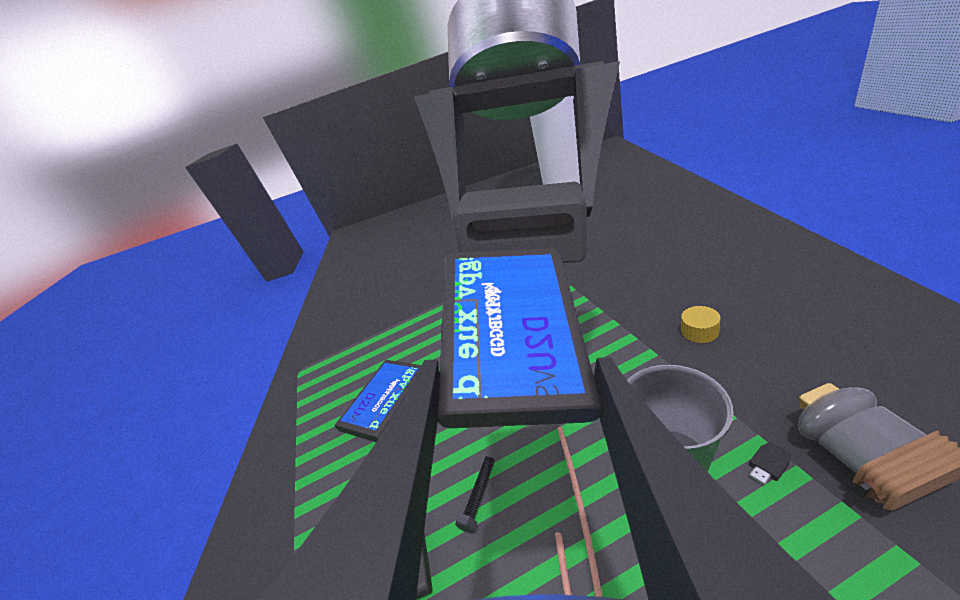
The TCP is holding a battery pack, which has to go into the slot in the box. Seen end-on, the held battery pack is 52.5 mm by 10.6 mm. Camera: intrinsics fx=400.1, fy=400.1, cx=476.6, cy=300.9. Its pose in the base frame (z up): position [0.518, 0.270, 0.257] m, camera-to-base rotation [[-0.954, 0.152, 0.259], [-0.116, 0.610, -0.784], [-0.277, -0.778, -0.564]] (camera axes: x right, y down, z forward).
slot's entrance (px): (519, 228)
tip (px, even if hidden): (502, 258)
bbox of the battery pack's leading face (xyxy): [446, 248, 557, 268]
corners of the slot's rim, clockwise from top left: (465, 221), (574, 212), (574, 236), (468, 244)
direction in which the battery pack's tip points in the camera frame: [-0.03, -0.71, 0.70]
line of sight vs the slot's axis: 22 deg
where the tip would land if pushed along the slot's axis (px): (507, 235)

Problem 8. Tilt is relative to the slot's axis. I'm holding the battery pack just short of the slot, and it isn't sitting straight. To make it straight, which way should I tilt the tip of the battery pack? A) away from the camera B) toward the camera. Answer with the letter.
A

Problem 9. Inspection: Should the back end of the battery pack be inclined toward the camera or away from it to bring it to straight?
The back end should be inclined 12° toward the camera.

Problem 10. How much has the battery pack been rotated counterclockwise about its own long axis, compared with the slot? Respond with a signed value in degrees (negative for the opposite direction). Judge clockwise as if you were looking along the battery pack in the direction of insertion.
-7

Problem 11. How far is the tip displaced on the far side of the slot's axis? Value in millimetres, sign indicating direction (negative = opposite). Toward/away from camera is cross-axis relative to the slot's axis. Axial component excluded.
5

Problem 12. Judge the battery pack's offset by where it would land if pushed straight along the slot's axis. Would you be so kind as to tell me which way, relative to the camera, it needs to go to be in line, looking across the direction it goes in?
Toward the camera

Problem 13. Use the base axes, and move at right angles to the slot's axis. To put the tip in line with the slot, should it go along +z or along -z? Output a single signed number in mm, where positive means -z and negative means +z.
-2

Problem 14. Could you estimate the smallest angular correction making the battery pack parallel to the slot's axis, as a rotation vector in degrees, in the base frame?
[15, 1, -6]

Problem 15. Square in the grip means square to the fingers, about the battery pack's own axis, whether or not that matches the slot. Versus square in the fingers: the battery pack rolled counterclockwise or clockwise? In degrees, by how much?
0 deg

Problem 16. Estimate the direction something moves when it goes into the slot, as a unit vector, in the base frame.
[0.00, -1.00, -0.10]

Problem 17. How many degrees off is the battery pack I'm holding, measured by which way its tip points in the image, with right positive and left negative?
-11°

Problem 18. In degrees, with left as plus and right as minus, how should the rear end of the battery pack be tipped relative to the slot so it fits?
+11°

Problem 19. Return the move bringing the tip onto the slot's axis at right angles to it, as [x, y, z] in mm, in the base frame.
[-6.9, -0.2, 2.1]
